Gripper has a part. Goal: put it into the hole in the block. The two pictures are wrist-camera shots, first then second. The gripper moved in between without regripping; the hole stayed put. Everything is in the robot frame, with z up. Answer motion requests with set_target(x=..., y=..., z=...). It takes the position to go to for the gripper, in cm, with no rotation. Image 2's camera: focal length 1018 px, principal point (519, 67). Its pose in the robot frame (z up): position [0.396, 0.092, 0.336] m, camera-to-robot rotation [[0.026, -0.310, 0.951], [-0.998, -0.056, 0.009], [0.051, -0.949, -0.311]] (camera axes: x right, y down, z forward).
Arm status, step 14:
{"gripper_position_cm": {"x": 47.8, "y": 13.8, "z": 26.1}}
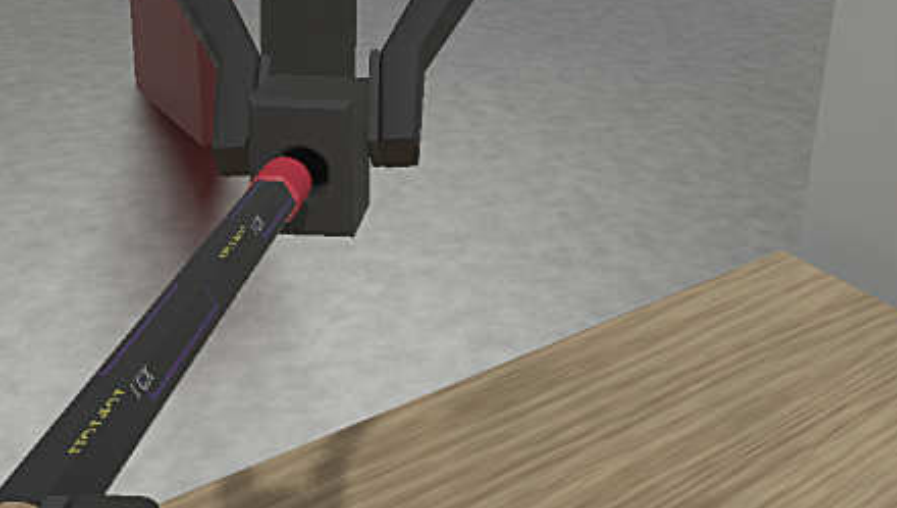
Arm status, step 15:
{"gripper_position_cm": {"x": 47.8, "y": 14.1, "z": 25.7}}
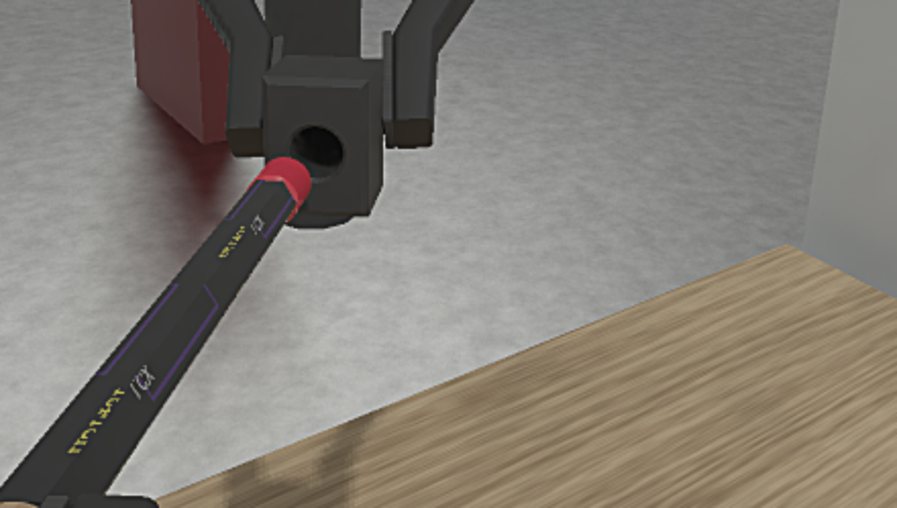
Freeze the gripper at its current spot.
set_target(x=47.8, y=14.1, z=25.7)

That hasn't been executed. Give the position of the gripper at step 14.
{"x": 47.8, "y": 13.8, "z": 26.1}
